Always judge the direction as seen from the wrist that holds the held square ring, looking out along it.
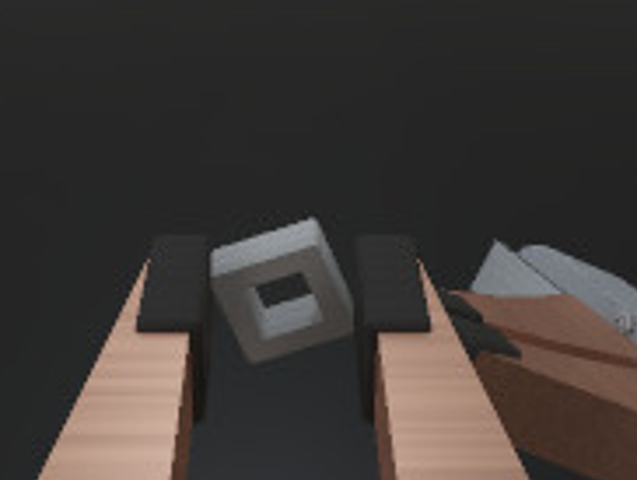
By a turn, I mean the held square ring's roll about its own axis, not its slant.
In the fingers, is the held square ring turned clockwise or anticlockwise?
Anticlockwise
